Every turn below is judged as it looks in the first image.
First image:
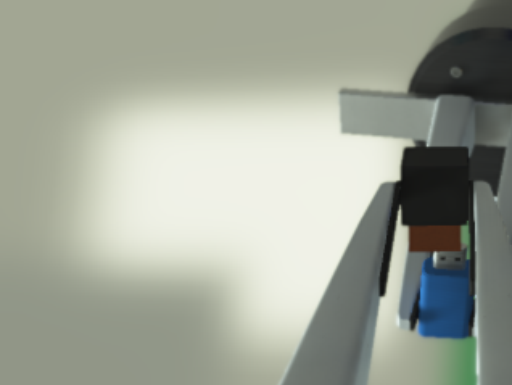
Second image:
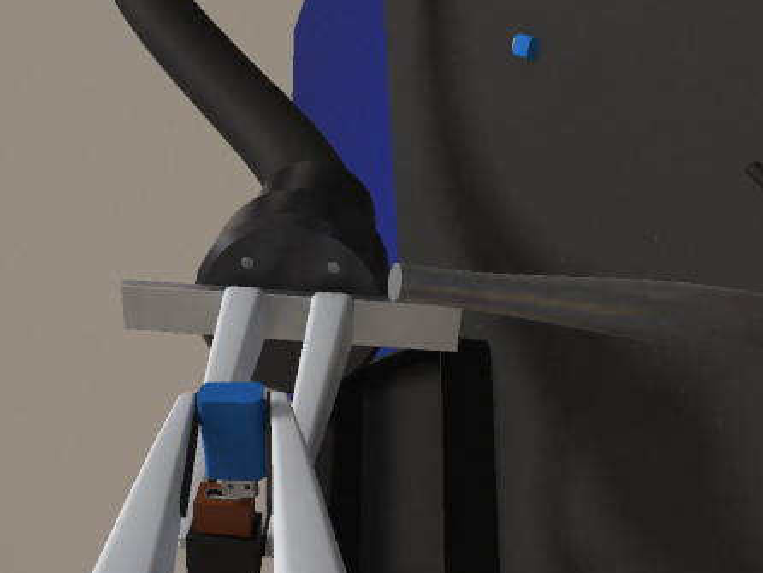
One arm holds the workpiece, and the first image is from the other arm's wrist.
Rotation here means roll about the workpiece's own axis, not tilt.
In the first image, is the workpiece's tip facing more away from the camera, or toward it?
toward
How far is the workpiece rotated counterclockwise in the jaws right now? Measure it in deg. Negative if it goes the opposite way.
8
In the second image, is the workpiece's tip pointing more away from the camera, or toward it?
away
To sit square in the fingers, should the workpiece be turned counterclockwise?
no
